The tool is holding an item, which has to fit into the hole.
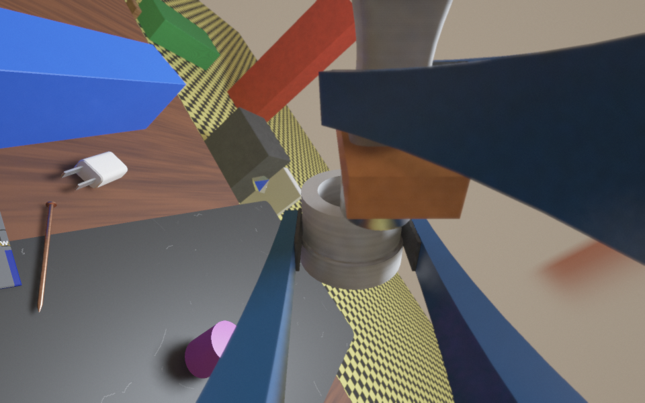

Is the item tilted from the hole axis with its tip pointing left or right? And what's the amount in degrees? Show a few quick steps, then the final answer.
Tip at [375, 210]
50 mm back along its center line: [394, 23]
If it were straight, that would be at [394, 23]
The difference has a component of 0.0 px right
At about 4.5 px/mm, that's 0.0 / 4.5 = 0.0 mm
Its back end leans asin(0.0 / 50) = 0° that way
Answer: 0 degrees
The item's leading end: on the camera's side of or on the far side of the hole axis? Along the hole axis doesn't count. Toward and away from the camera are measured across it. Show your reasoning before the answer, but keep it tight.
Tip at [375, 210], hole at [353, 190]
Gap along the axis ≈ 1.1 mm
Pushed straight in, it lands at [375, 213]
Its miss has a component of 21.9 px towards the camera
Scale that way ≈ 1.5 px/mm
Offset = 21.9 / 1.5 = 14.6 mm
Answer: Camera's side
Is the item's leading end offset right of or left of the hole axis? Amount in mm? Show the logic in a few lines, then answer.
Tip at [375, 210], hole at [353, 190]
Gap along the axis ≈ 1.1 mm
Pushed straight in, it lands at [375, 213]
Its miss has a component of 23.8 px right
Scale that way ≈ 3.05 px/mm
Offset = 23.8 / 3.05 = 7.8 mm
Answer: Right, 7.8 mm
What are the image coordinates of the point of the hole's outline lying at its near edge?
[350, 208]
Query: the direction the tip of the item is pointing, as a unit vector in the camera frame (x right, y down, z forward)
[0.00, 0.86, 0.50]
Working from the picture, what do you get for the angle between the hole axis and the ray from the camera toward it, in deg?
62 degrees
